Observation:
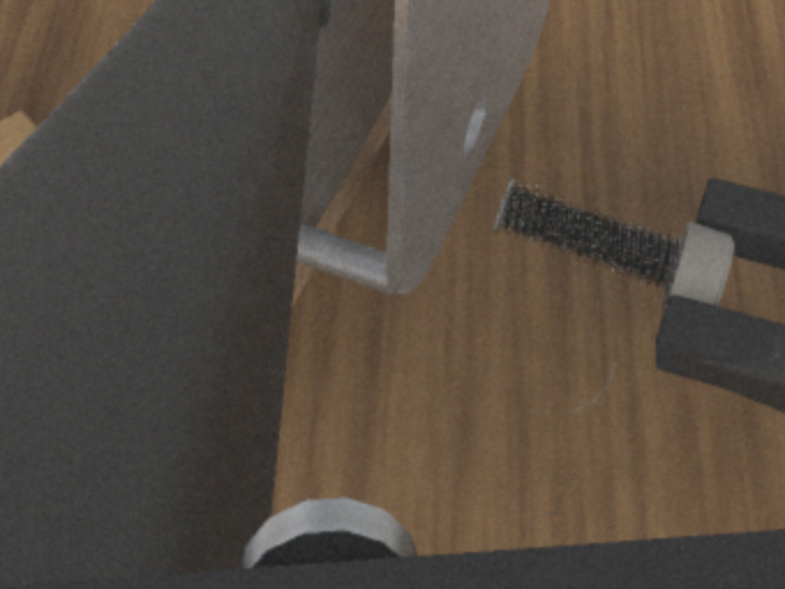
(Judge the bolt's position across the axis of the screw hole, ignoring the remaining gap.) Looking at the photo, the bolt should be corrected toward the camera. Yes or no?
No
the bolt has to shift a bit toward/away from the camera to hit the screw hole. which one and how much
away, 3 mm
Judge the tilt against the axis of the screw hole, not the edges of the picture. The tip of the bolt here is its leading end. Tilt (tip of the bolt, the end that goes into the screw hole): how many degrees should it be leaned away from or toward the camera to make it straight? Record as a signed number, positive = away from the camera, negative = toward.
7°
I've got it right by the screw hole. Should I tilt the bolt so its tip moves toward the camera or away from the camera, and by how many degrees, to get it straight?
Tip away from the camera, 7°
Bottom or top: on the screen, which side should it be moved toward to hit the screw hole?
top
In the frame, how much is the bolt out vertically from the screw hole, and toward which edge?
9 mm, toward the bottom edge
